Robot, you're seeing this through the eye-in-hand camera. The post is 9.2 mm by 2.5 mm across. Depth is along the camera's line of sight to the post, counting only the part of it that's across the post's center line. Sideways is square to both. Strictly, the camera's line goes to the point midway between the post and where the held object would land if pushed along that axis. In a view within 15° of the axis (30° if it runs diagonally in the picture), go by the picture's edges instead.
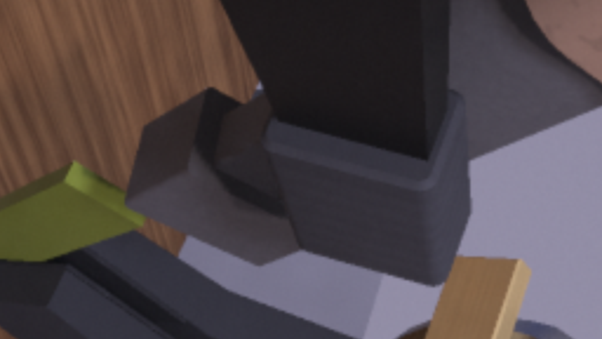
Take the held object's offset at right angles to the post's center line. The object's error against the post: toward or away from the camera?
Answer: Away
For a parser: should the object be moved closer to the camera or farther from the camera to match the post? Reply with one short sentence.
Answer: It should be moved closer to the camera.
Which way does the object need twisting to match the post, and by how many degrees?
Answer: Clockwise, 8°
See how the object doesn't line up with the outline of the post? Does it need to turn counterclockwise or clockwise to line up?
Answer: clockwise
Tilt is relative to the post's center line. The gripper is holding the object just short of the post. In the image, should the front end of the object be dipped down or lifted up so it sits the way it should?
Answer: up
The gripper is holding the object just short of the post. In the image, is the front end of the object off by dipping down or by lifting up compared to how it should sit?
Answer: down
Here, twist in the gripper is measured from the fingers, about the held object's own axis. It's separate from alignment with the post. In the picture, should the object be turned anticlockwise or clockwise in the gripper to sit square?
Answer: clockwise
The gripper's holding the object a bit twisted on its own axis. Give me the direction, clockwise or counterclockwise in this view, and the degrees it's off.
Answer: Counterclockwise, 8°
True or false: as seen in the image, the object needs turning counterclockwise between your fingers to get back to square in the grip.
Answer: False
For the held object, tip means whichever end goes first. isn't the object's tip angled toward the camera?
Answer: yes
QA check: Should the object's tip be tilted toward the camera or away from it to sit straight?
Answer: The tip should be tilted 8° away from the camera.
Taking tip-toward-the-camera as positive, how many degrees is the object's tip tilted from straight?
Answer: 8 degrees
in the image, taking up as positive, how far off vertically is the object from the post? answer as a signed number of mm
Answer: -3.7 mm
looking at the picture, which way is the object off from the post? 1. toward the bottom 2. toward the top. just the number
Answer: 1
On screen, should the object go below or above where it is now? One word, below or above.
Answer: above
